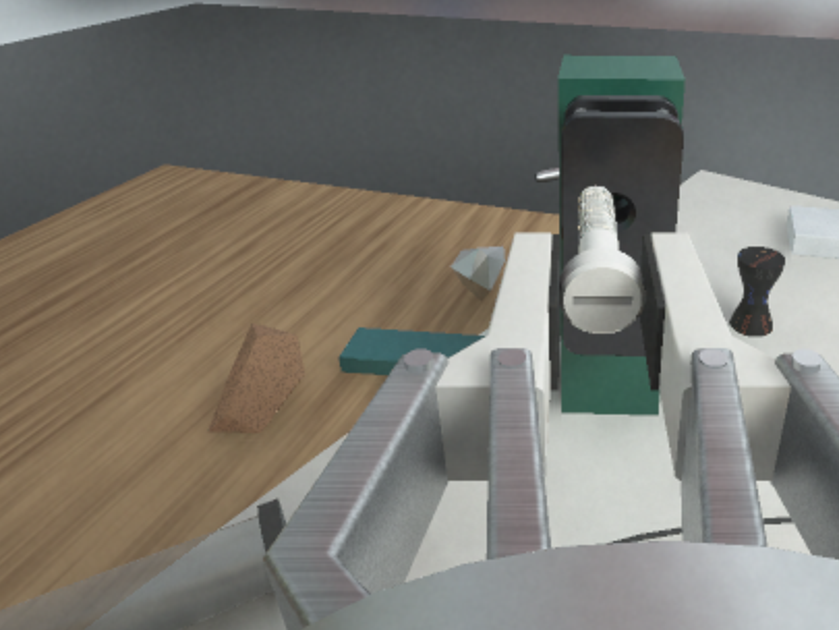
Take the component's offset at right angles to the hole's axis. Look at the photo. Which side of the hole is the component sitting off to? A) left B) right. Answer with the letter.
A

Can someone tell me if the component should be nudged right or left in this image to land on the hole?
It should be nudged right.

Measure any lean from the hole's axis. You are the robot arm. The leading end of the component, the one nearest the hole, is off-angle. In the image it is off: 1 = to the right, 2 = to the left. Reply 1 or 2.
2

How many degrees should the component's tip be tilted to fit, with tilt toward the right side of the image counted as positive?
2.5°

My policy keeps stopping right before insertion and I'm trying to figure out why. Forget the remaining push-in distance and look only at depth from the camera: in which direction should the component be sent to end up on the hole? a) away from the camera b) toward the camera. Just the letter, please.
a
